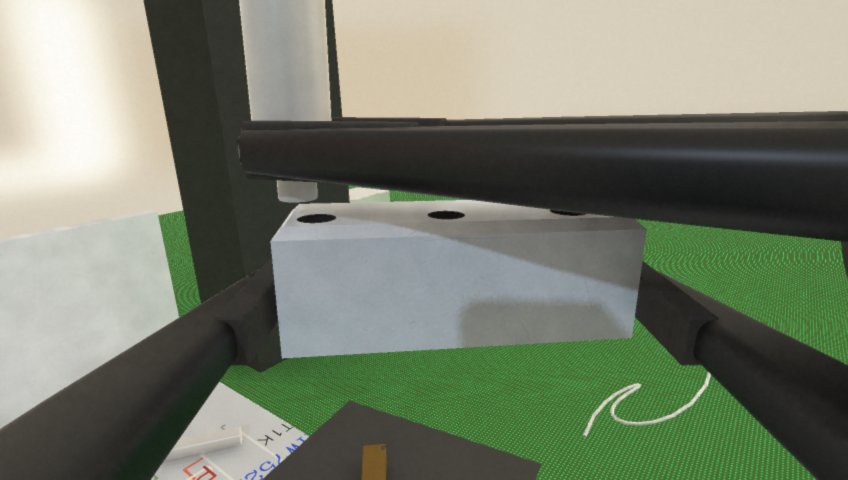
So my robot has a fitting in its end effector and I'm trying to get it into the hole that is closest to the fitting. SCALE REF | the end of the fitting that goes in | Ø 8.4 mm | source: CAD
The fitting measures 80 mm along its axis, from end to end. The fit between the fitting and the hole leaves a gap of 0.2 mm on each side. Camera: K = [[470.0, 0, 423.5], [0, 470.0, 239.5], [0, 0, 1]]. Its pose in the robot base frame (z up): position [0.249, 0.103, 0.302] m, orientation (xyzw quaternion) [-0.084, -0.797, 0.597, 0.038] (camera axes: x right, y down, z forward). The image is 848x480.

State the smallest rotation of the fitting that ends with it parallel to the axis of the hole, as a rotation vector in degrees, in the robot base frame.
[0, 0, 0]

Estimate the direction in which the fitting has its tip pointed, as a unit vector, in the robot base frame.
[0.04, 0.00, -1.00]

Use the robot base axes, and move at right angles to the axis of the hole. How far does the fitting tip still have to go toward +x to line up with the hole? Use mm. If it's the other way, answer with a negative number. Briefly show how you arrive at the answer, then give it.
Move to the right ≈ 3.6 mm, along [-1.00, -0.07, -0.04]
Move further from the camera ≈ 0.9 mm, along [0.07, -1.00, 0.01]
x: 3.6 × -1.0 + 0.9 × 0.07 = -3.5 mm
Final answer: -3.5

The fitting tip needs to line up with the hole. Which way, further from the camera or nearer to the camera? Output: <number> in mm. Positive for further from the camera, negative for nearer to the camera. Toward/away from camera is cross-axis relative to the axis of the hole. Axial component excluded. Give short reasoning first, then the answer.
Tip at (298, 198), hole at (316, 218)
Gap along the axis ≈ 4.9 mm
Pushed straight in, it lands at (300, 220)
Its miss has a component of 0.9 px nearer to the camera
Scale that way ≈ 1.04 px/mm
Offset = 0.9 / 1.04 = 0.9 mm
Final answer: 0.9

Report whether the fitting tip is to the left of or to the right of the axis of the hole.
Left

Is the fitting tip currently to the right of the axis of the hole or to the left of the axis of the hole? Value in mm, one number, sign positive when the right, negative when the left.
-3.6

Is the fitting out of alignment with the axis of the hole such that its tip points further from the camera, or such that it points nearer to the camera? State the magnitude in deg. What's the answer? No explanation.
0 degrees

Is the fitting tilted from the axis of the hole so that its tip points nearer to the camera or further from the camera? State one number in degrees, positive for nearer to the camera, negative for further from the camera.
0

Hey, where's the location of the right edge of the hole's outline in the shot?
(336, 217)

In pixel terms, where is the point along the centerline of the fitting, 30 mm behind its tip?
(286, 51)

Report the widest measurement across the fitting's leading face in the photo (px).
37 px

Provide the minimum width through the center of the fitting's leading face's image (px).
7 px

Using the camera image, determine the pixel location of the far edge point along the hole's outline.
(316, 214)

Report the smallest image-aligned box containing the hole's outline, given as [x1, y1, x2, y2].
[296, 214, 336, 223]

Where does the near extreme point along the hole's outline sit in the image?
(317, 223)

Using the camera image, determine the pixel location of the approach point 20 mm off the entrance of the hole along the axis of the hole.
(310, 127)

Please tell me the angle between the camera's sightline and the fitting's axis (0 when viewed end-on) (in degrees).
79 degrees

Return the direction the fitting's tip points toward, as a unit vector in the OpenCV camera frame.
[0.00, 0.96, 0.28]

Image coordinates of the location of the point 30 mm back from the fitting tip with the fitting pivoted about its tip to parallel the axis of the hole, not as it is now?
(286, 51)
